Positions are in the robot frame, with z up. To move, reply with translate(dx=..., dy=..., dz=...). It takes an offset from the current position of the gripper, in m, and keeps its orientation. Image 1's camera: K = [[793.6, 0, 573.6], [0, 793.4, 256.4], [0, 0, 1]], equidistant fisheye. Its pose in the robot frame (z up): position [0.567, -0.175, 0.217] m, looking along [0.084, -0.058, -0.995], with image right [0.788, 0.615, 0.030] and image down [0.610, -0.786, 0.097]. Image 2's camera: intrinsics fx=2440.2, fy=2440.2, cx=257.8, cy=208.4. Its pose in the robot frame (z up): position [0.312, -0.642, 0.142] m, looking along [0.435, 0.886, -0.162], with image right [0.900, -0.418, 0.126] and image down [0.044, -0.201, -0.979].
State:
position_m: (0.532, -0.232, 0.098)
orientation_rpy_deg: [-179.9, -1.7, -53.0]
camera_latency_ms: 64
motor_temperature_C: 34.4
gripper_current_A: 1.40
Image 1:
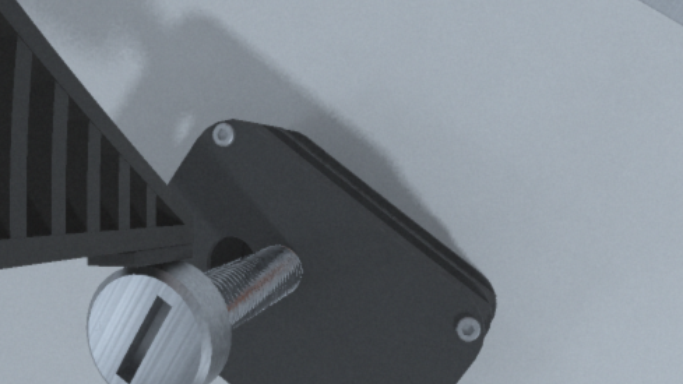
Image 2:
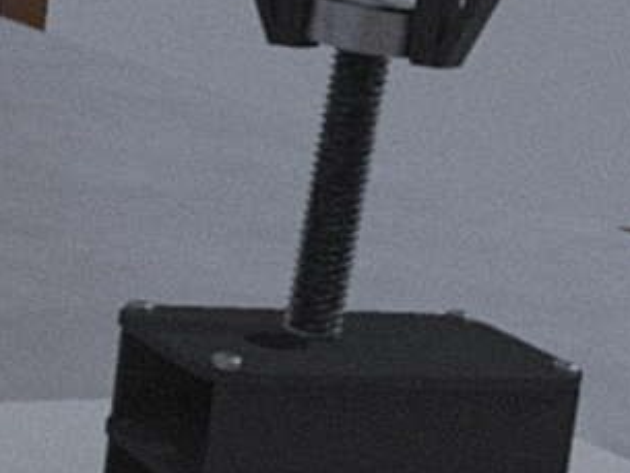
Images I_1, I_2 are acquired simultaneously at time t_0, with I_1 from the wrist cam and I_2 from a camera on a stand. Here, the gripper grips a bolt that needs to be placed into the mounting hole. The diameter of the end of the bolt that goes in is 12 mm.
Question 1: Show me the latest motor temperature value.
34.4 C
